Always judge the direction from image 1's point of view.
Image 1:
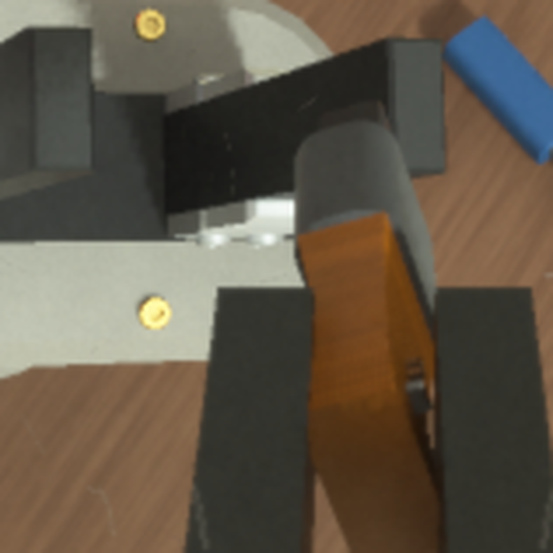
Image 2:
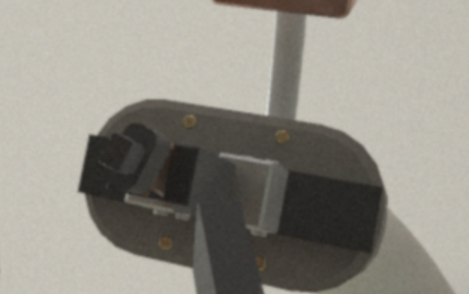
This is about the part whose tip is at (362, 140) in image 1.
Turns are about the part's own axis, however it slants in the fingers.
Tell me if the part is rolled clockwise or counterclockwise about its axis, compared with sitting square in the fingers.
counterclockwise
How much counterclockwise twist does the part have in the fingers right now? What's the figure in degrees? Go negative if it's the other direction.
17
